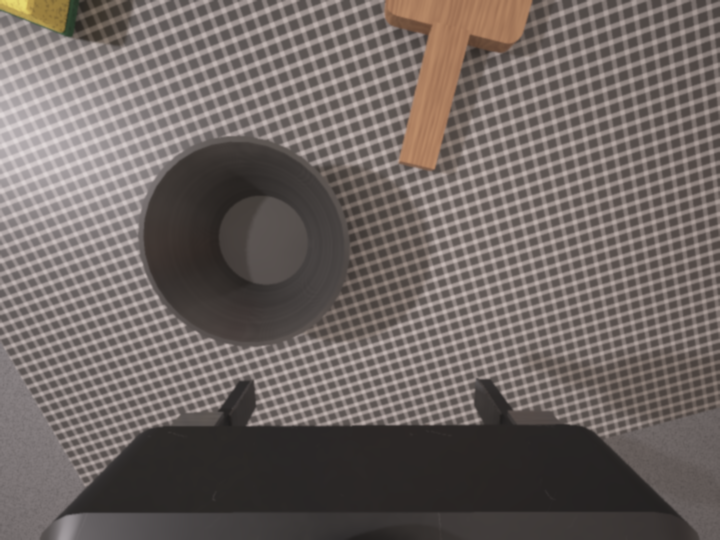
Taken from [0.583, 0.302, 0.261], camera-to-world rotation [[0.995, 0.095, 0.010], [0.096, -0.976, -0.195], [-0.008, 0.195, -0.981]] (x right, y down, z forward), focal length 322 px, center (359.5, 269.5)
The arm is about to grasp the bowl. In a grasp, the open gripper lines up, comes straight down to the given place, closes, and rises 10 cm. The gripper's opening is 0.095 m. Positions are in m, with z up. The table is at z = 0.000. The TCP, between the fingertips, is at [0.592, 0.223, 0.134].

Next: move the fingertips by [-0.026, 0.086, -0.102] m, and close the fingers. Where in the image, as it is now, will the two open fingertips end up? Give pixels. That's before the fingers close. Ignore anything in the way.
[269, 193] and [406, 191]

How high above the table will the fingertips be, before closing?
0.032 m

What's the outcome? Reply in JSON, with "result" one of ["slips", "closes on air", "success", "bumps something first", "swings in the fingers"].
{"result": "swings in the fingers"}

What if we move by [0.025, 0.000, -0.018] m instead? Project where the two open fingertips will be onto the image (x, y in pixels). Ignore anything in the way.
[317, 376] and [511, 374]

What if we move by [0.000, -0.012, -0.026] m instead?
[271, 384] and [453, 383]
